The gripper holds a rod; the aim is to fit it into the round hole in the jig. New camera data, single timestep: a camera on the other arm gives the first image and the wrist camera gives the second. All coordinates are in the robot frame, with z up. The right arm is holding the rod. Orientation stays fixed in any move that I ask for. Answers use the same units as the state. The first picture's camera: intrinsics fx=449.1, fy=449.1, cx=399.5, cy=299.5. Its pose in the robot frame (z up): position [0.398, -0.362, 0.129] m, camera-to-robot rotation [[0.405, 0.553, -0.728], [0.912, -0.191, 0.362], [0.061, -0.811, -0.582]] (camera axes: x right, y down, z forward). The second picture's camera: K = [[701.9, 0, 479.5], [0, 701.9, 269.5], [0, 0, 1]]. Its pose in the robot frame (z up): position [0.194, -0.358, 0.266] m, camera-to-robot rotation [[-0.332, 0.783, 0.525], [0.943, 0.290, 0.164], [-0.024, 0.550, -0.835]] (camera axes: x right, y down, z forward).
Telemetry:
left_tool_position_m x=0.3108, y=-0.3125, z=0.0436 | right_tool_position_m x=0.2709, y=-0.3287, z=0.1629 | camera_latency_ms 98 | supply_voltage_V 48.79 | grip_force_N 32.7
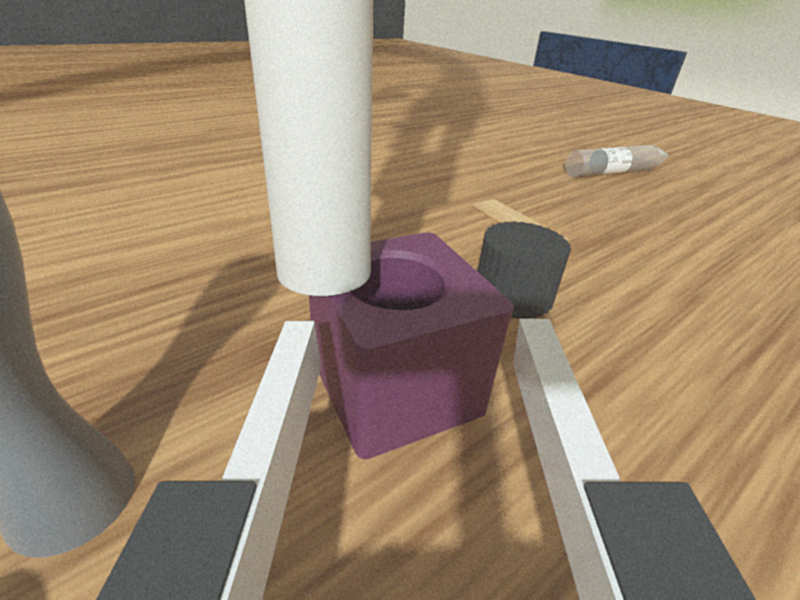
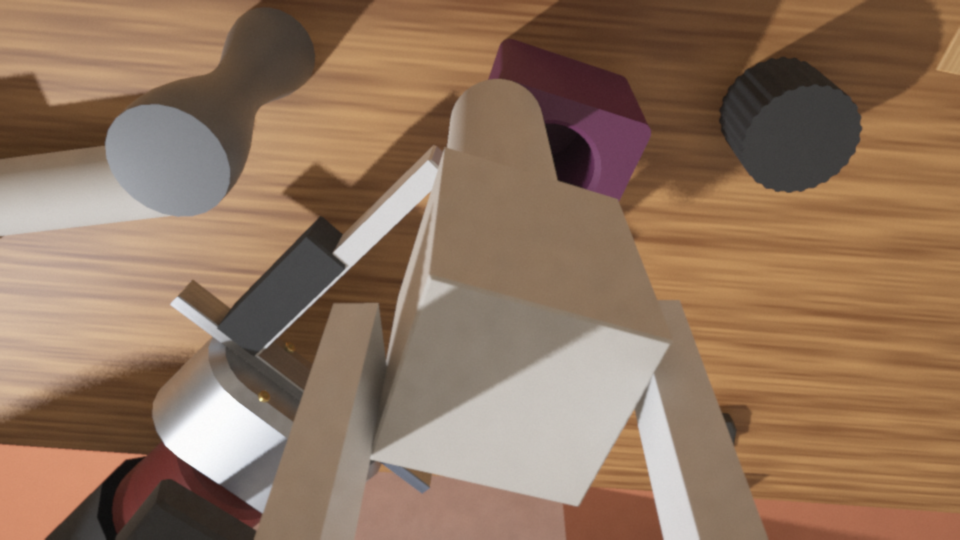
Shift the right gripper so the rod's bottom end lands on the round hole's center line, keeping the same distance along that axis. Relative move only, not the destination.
x=0.0098, y=0.0218, z=0.0000
